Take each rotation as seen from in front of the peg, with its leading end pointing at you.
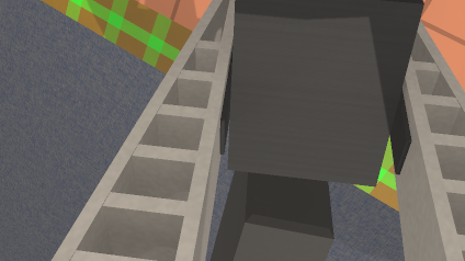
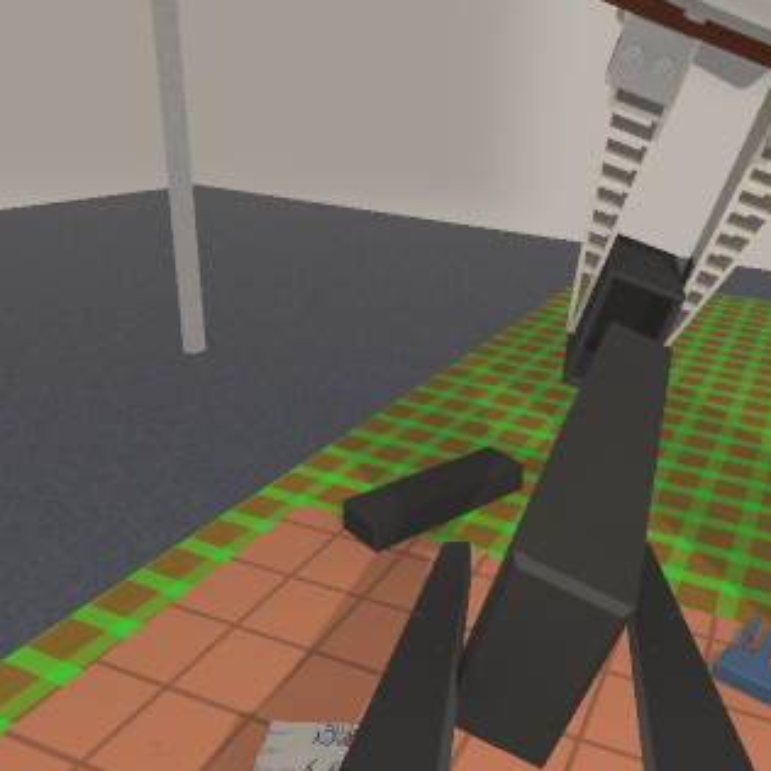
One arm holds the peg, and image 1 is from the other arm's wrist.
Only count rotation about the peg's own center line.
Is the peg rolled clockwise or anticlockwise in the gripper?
Anticlockwise
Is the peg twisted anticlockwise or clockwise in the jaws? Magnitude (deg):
23 deg anticlockwise
